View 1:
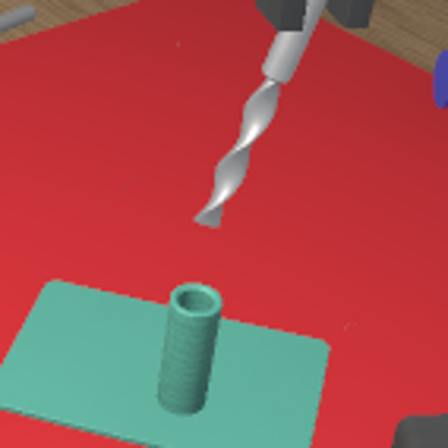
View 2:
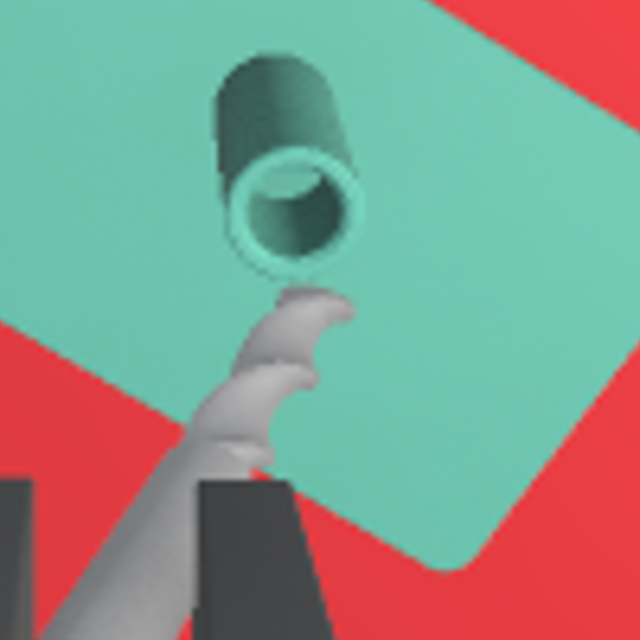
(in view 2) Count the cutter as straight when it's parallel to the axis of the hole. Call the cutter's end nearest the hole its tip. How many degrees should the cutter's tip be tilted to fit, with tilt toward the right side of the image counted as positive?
-14°
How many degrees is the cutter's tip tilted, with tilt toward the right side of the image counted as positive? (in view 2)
14°
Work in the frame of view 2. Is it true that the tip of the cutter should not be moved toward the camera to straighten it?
No
